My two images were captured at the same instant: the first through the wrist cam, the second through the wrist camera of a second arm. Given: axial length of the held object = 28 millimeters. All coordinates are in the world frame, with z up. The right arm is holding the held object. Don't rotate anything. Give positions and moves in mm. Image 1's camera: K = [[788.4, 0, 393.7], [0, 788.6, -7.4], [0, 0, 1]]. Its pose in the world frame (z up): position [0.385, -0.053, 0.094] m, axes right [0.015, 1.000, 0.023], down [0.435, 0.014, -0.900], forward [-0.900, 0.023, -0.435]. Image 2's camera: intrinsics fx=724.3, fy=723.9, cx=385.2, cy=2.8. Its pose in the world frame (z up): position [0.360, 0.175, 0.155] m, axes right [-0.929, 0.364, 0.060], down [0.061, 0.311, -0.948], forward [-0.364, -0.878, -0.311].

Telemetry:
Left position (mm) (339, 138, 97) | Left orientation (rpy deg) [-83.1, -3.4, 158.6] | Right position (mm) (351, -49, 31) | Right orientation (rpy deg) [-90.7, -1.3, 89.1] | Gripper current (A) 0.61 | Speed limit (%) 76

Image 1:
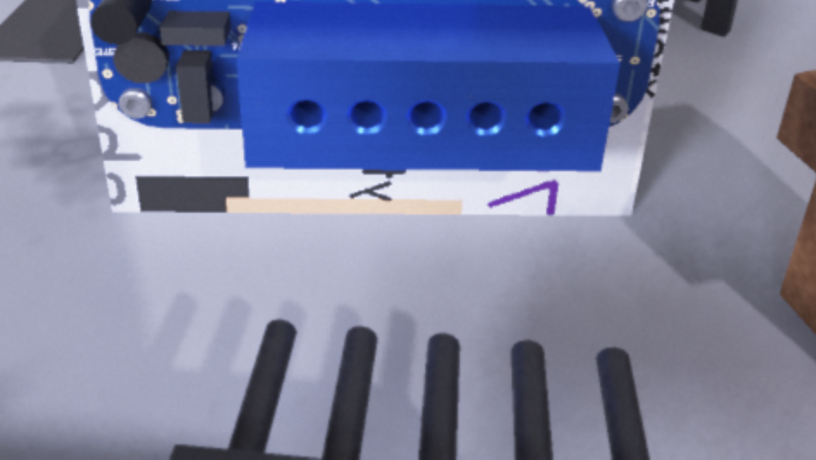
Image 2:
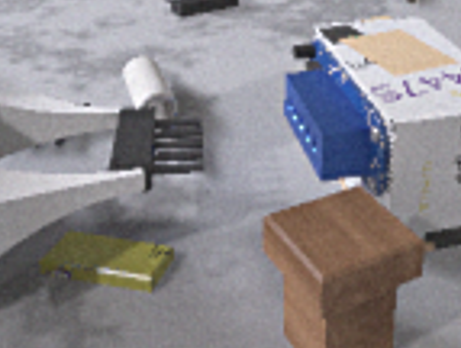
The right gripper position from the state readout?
(351, -49, 31)
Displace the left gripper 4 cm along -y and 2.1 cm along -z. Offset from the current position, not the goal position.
(0, -40, -21)
